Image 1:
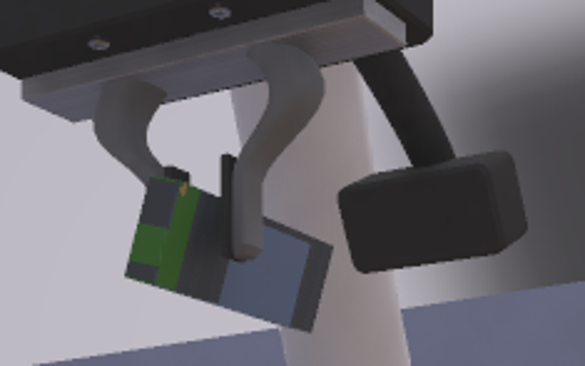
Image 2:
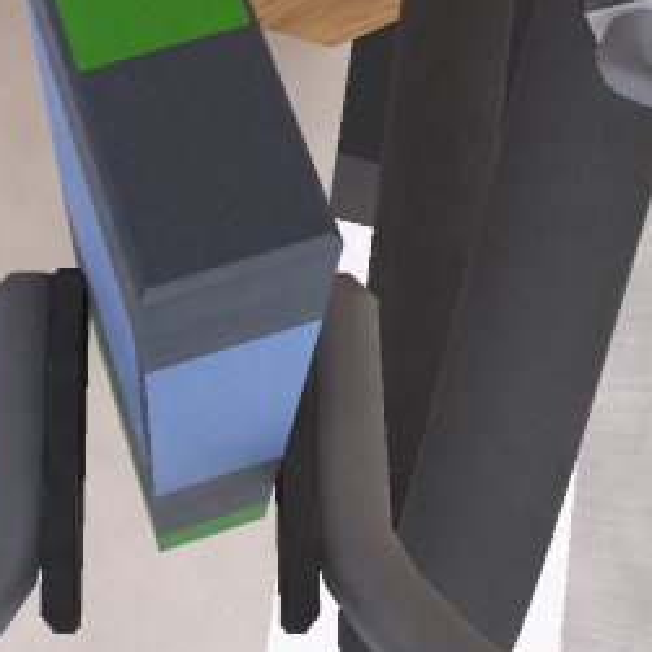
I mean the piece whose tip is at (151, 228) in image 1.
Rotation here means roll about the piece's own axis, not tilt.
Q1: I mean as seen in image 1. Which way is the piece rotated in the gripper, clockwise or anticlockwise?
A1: clockwise
